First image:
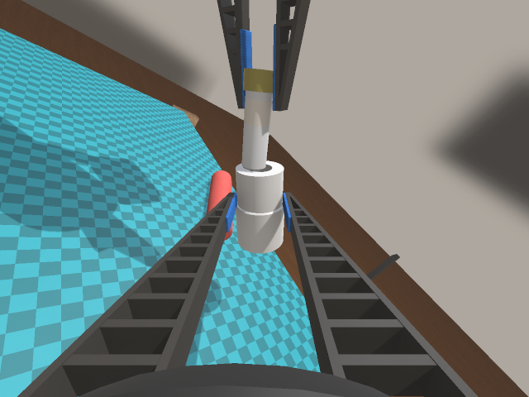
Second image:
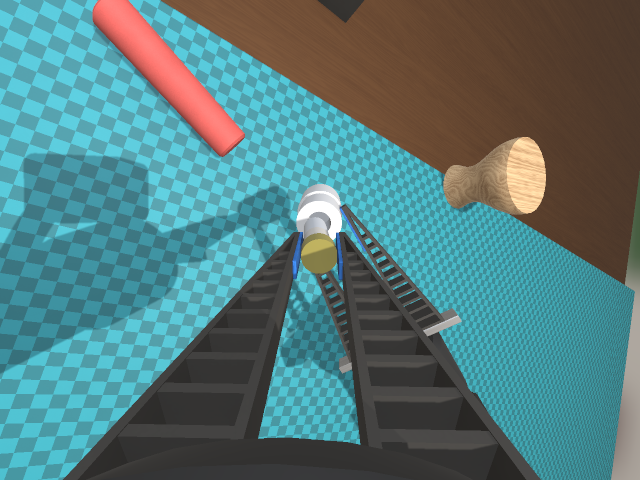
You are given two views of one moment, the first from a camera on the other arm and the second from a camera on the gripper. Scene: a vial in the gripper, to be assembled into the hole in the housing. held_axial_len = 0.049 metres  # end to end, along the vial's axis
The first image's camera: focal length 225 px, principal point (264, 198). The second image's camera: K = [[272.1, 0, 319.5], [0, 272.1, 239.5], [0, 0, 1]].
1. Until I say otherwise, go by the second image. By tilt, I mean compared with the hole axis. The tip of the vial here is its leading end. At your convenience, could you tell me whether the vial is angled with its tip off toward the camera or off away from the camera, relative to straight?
Away
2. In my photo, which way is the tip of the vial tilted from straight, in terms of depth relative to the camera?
Away from the camera
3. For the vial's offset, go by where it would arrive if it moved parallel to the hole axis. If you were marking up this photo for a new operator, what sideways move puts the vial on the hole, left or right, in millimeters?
Right, 2 mm
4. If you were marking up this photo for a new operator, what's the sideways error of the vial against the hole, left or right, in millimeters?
Left, 2 mm
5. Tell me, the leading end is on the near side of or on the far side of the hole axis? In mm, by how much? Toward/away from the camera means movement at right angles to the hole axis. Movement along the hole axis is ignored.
Far side, 3 mm
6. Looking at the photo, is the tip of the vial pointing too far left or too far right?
It's pointing too far left.
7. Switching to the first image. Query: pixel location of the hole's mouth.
(259, 167)
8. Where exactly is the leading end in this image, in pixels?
(253, 167)
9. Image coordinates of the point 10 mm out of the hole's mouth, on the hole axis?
(259, 150)
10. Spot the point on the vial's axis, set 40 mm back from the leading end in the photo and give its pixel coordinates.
(259, 90)
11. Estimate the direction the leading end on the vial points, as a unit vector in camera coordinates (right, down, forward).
[-0.09, 0.89, 0.45]
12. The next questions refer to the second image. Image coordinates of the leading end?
(315, 227)
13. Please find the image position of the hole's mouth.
(319, 223)
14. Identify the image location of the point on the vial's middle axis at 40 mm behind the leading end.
(318, 250)
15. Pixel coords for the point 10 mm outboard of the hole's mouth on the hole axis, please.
(318, 228)
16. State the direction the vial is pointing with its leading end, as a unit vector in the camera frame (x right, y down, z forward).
[-0.06, -0.31, 0.95]
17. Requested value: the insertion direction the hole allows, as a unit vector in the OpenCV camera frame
[0.02, -0.36, 0.93]
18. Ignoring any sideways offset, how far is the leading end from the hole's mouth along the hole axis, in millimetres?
1 mm
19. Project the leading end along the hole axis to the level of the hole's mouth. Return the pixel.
(315, 227)
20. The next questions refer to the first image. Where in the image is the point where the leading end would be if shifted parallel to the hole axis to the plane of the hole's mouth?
(253, 168)
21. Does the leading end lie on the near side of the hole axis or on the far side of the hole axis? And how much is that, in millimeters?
Near side, 1 mm
